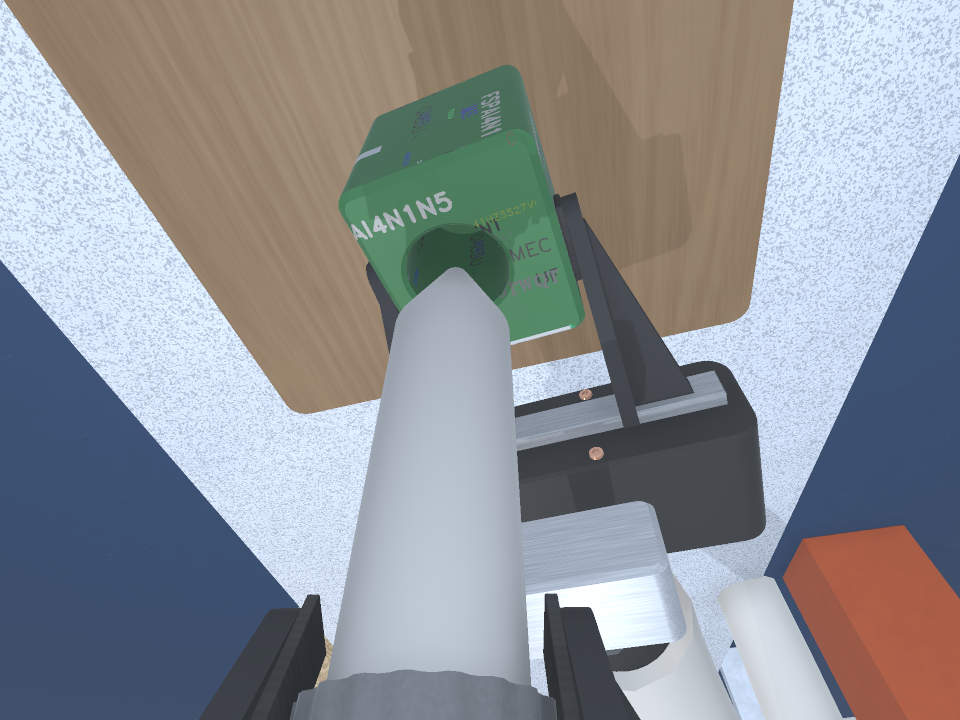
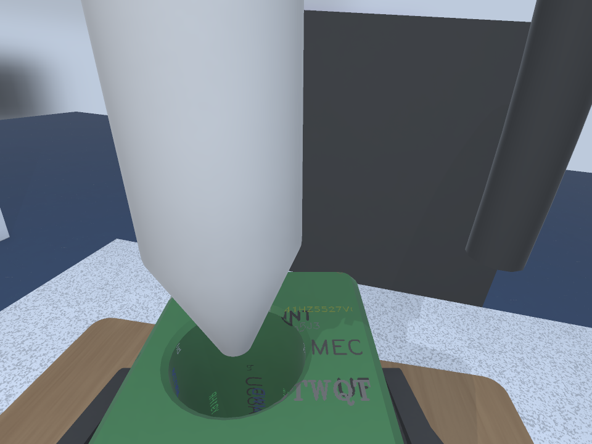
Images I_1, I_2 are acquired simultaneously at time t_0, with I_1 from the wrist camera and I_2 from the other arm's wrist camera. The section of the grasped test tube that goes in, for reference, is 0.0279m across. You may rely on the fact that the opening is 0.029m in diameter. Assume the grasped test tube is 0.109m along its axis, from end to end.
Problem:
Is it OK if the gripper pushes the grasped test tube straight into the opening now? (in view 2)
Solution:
Yes. It's lined up and straight, so push it straight in.
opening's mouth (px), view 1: (457, 274)
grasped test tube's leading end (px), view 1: (455, 277)
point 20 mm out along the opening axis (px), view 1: (455, 318)
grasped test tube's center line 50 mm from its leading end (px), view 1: (447, 413)
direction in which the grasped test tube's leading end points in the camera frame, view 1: [0.00, -0.68, 0.73]
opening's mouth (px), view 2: (238, 348)
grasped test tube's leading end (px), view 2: (235, 343)
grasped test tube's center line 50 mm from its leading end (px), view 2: (209, 91)
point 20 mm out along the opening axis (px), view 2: (230, 270)
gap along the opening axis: 1.4 mm
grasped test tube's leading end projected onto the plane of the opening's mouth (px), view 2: (236, 348)
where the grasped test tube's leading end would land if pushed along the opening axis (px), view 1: (456, 274)
